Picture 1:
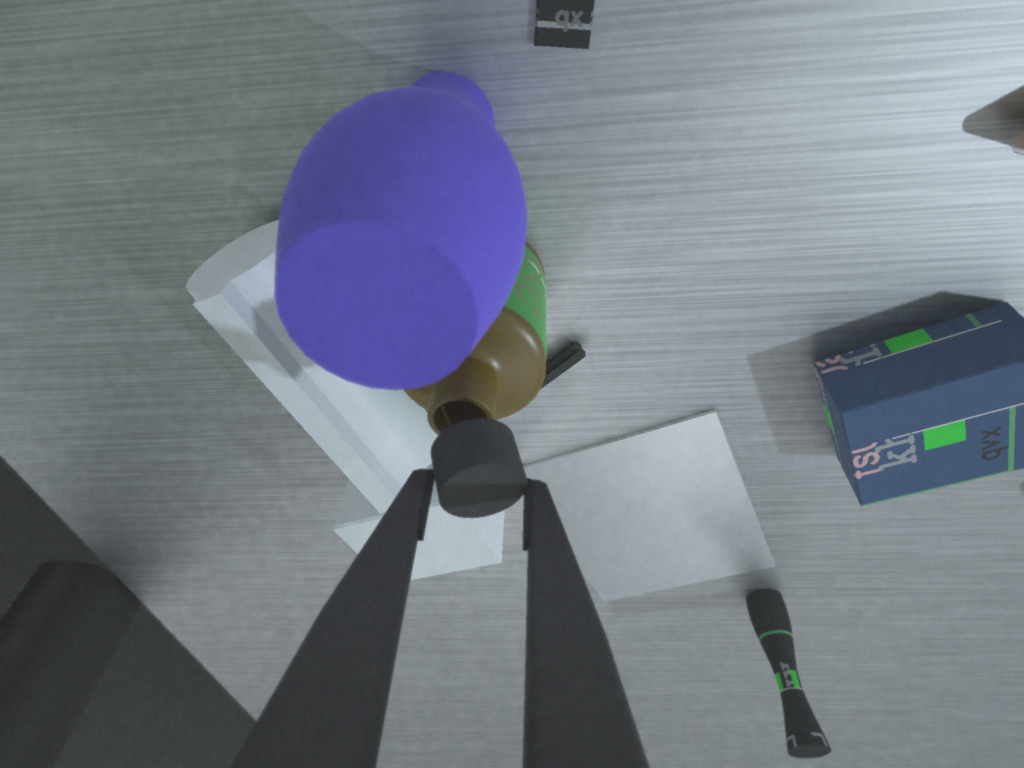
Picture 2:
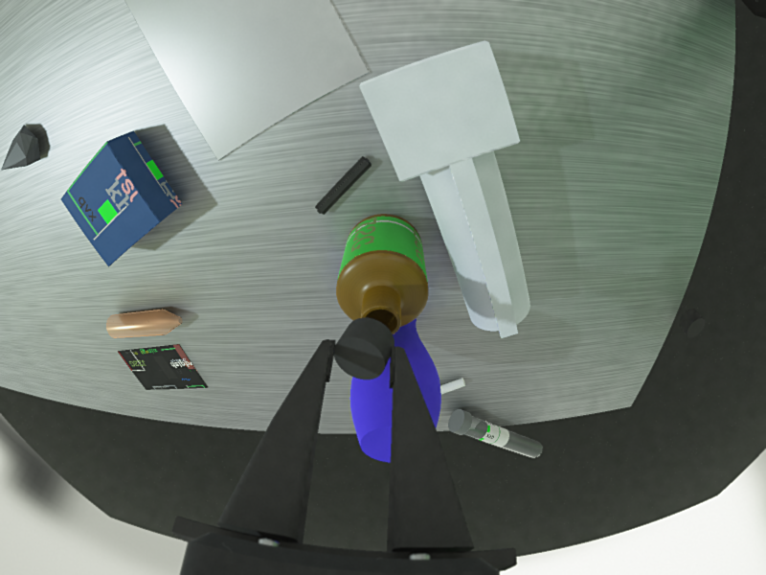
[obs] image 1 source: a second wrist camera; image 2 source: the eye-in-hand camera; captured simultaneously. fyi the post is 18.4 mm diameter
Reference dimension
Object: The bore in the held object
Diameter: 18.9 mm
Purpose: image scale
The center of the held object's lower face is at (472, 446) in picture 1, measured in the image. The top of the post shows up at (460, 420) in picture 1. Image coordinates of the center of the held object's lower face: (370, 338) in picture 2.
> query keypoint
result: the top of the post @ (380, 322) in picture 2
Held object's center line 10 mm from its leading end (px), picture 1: (480, 477)
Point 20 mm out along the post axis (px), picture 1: (452, 478)
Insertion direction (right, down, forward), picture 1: [0.04, -0.66, 0.75]
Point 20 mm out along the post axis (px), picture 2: (379, 353)
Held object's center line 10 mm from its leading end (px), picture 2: (362, 352)
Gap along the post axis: 10.1 mm
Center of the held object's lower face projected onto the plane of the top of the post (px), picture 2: (371, 323)
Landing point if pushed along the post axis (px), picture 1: (476, 418)
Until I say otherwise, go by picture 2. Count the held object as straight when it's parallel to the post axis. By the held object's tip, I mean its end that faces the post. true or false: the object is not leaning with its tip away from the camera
false
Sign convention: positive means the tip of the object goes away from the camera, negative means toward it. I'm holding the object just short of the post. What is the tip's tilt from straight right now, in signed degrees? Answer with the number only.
3
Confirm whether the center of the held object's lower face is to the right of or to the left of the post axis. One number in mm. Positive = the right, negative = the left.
-4.1
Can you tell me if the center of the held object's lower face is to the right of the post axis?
No
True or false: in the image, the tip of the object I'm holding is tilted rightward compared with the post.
True
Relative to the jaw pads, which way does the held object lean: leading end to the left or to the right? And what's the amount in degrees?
Right, 16°
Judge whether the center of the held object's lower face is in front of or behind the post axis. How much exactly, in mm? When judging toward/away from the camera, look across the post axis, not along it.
Behind, 1.1 mm
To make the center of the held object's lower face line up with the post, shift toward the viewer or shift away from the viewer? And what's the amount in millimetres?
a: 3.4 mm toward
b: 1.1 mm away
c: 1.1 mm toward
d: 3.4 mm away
c
